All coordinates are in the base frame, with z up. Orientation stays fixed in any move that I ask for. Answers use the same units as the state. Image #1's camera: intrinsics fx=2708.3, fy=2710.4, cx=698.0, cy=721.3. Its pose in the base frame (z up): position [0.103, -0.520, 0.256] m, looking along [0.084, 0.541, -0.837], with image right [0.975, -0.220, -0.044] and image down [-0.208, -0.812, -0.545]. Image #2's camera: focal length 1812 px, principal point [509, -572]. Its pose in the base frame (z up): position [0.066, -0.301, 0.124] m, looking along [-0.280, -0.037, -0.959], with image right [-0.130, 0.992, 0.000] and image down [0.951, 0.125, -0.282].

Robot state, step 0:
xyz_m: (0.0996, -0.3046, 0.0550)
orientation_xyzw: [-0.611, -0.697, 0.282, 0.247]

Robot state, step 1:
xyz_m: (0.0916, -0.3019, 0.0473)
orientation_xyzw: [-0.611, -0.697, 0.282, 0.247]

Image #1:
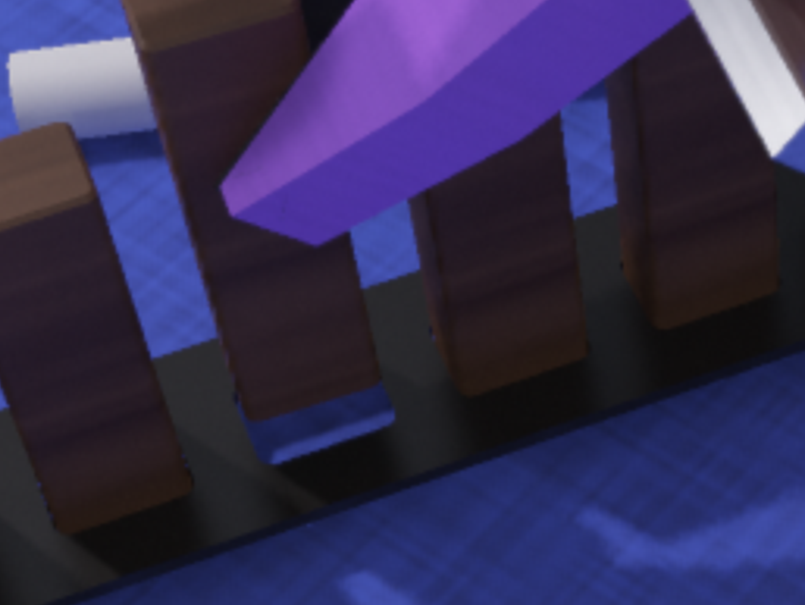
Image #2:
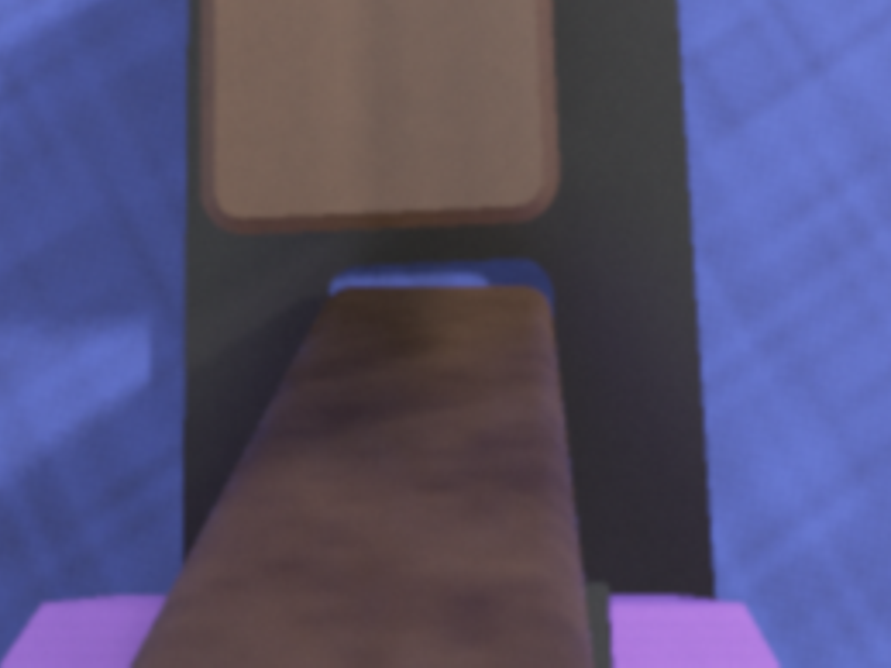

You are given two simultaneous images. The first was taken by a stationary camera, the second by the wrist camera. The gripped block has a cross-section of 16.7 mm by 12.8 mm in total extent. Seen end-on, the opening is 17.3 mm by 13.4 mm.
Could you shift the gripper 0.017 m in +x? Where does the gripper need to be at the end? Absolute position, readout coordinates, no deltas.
(0.1086, -0.3019, 0.0473)

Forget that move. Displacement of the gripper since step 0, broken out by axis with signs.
(-0.0080, 0.0027, -0.0077)

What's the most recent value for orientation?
[-0.611, -0.697, 0.282, 0.247]

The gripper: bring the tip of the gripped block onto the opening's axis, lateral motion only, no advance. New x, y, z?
(0.0918, -0.3017, 0.0473)
